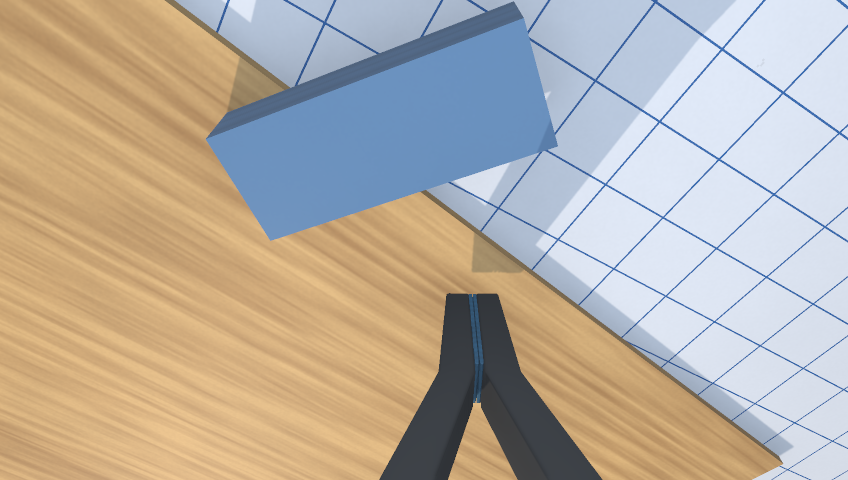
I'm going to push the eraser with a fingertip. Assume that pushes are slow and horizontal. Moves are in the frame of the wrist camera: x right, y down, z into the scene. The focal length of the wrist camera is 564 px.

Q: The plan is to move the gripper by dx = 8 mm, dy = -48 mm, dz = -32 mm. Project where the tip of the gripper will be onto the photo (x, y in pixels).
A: (534, 45)

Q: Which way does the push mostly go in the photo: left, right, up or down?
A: up

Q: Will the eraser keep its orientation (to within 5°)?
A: No.
